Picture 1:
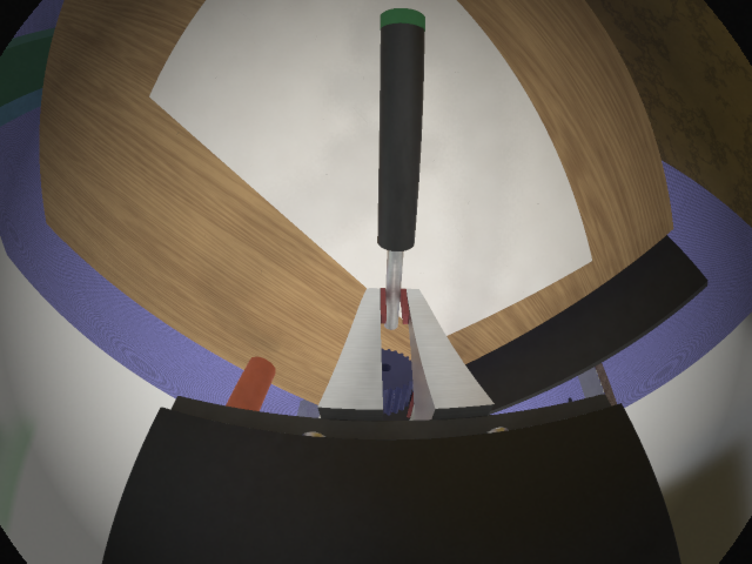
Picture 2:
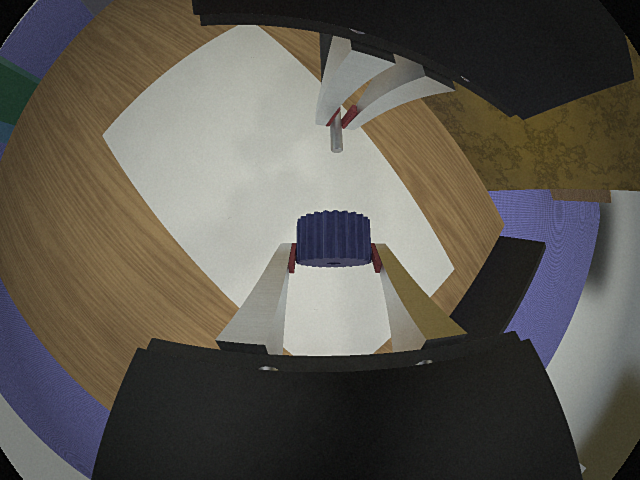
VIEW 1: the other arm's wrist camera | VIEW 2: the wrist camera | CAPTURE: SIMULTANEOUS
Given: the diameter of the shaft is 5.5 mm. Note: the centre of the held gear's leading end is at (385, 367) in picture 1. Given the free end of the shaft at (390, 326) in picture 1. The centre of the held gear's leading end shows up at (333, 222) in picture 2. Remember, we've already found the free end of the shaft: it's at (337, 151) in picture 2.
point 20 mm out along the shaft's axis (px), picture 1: (388, 359)
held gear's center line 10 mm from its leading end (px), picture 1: (383, 382)
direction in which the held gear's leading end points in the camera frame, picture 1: [0.08, -0.91, -0.41]
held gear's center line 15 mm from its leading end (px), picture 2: (333, 256)
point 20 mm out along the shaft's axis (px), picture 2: (338, 193)
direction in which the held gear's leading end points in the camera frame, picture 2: [0.00, -0.98, 0.19]
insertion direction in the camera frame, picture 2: [-0.02, -1.00, 0.02]
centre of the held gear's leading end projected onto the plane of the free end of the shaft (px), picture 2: (331, 155)
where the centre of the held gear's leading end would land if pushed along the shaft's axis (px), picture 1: (388, 317)
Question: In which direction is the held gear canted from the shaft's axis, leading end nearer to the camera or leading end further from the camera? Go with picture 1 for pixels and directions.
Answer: further
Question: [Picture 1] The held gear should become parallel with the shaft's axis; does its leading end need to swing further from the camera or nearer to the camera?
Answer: nearer
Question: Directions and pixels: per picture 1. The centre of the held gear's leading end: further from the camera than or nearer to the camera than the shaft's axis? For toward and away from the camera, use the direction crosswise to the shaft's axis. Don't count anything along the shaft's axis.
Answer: further
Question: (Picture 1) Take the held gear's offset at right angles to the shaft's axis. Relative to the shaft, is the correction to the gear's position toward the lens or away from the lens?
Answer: Toward the lens
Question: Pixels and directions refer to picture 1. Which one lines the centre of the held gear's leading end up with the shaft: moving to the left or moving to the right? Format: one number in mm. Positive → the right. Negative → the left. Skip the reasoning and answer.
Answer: 1.3
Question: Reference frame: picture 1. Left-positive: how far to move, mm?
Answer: -1.3 mm
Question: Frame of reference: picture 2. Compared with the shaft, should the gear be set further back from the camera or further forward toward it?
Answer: Further forward
